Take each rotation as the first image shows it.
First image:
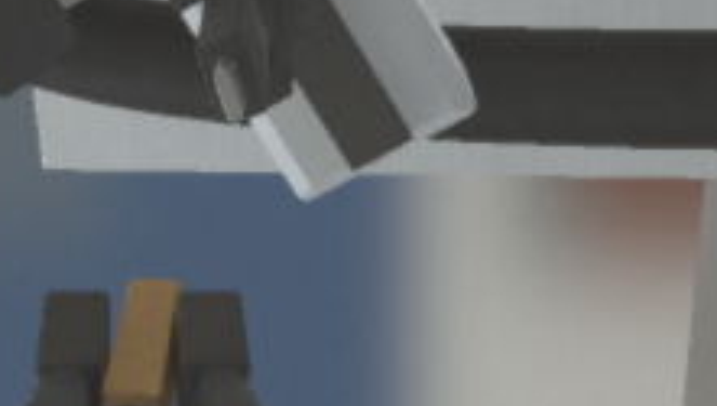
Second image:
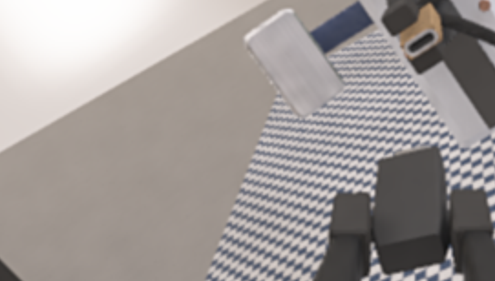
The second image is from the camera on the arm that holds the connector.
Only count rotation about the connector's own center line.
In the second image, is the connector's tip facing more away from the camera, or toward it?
away
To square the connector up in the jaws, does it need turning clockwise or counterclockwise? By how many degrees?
13° counterclockwise
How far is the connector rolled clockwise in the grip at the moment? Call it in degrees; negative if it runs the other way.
13
